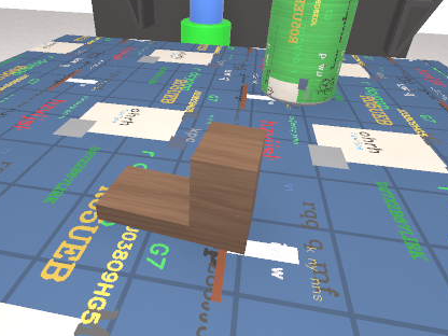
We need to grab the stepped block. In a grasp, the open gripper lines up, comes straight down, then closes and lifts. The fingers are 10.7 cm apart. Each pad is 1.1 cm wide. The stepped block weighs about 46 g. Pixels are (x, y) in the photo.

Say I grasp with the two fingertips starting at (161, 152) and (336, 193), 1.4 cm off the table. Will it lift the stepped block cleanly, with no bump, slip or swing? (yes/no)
no
